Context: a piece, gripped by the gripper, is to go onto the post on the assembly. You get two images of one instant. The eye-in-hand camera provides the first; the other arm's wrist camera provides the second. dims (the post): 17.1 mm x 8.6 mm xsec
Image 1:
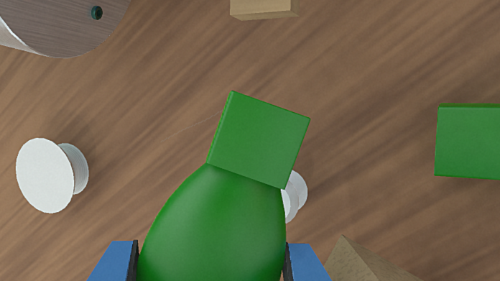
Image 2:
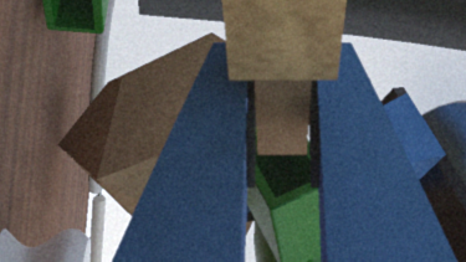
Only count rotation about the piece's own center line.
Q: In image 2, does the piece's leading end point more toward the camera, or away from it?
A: Toward
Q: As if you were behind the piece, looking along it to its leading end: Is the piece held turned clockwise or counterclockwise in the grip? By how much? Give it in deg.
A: 0°
